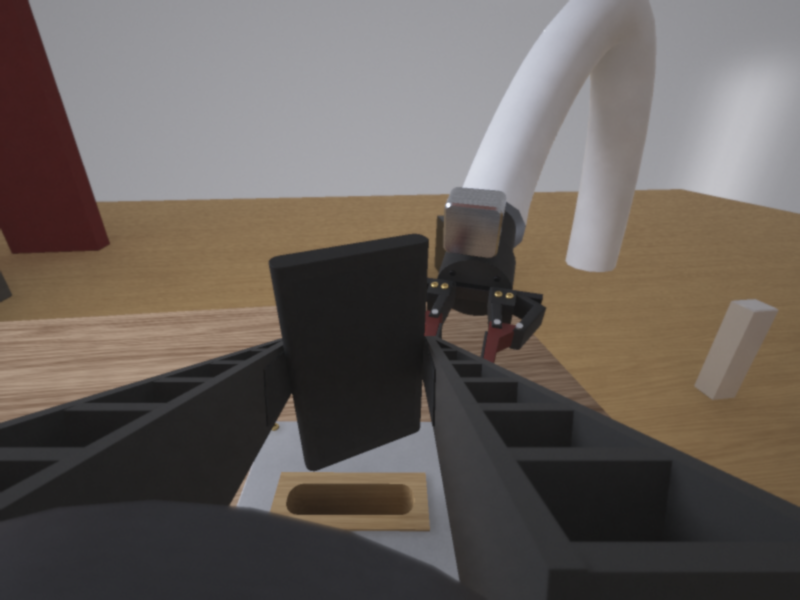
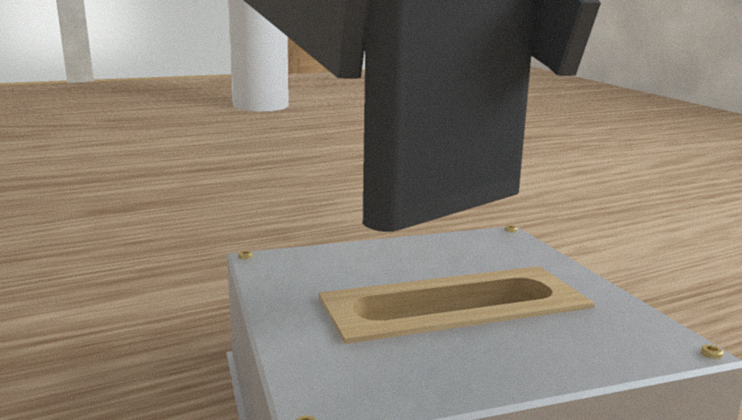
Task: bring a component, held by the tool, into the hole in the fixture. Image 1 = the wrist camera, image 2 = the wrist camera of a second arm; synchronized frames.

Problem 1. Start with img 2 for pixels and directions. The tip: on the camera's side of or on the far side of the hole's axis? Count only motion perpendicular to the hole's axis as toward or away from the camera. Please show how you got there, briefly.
Img 2: tip at (447, 206), hole at (454, 297)
Img 1: tip at (365, 442), hole at (350, 498)
Let g be the gap along the axis, d the offset away from img 2's camera, and s the offset to the right in img 2
s ≈ -3.1 mm
In img 2 it looks 21.9 mm out along the axis: 0.91 g + 0.42 d = 21.9
In img 1 it looks 20.7 mm out along the axis: 0.55 g - 0.68 d + 0.49 s = 20.7
Solving: g = 28.5 mm, d = -9.6 mm
So: camera's side
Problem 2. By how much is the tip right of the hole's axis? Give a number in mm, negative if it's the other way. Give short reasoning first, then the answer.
Tip at (447, 206), hole at (454, 297)
Gap along the axis ≈ 28.6 mm
Pushed straight in, it lands at (442, 312)
Its miss has a component of 11.8 px left
Scale that way ≈ 3.78 px/mm
Offset = 11.8 / 3.78 = 3.1 mm
So: -3.1
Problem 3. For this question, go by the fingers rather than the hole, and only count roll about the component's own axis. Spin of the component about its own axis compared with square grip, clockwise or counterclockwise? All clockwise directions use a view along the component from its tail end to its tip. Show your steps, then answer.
Across its tip, its midline runs from (432, 202) to (463, 211)
Square in the fingers, that would run from (439, 201) to (455, 212)
So it's rolled about 26° counterclockwise
So: counterclockwise
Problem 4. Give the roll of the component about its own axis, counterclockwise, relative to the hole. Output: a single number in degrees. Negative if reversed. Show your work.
Across its tip, its midline runs from (432, 202) to (463, 211)
Matched to the hole, that would run from (439, 201) to (455, 212)
So it's rolled about 26° counterclockwise
So: 26
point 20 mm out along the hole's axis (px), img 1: (348, 470)
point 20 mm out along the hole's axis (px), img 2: (458, 228)
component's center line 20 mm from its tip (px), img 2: (452, 126)
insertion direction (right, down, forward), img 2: [-0.01, 0.96, 0.29]
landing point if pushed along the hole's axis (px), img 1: (367, 484)
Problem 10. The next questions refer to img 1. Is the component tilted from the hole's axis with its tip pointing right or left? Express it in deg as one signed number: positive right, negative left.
0
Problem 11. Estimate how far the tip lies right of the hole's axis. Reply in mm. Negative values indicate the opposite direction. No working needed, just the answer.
8.0
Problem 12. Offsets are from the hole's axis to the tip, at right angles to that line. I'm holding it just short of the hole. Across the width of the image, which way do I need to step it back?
To the left.
